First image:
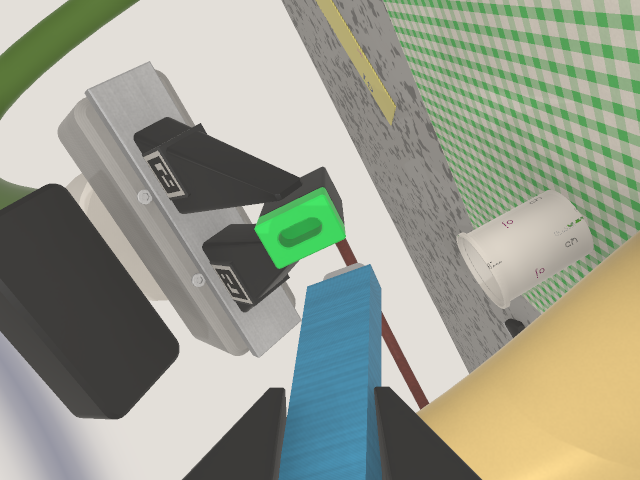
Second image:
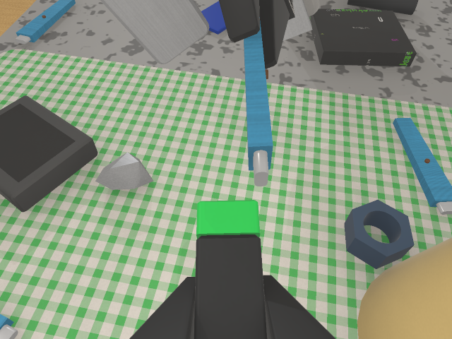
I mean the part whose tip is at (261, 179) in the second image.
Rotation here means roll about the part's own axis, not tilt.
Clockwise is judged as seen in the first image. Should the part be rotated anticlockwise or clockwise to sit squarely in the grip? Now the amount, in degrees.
23° clockwise

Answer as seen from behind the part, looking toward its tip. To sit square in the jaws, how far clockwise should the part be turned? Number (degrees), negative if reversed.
23

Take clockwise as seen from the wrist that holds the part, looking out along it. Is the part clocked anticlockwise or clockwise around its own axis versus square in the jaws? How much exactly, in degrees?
23° anticlockwise

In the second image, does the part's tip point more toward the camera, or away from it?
Toward
